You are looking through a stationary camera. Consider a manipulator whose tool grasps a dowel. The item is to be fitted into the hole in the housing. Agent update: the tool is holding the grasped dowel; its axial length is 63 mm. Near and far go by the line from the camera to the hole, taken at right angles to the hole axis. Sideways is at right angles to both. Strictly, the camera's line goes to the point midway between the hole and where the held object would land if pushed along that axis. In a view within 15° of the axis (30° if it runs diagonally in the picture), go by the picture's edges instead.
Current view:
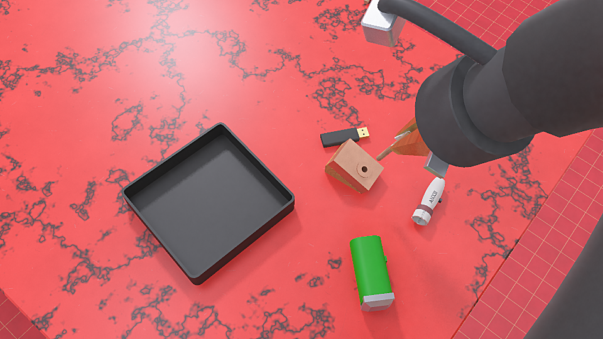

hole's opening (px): [364, 169]
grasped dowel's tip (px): [378, 158]
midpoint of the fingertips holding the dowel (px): [396, 144]
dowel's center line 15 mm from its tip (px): [385, 153]
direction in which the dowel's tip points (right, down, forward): [-0.31, 0.33, 0.89]
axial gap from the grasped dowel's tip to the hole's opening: 29 mm
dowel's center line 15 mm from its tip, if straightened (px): [385, 154]

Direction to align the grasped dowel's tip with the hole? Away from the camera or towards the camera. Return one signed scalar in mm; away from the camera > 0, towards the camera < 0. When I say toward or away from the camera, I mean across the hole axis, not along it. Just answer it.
-3

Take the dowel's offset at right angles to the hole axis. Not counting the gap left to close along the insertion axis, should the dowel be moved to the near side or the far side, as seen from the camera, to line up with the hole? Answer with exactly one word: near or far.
near

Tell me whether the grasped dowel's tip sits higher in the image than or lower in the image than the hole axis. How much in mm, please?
2 mm higher

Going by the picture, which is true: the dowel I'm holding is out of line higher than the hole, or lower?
higher
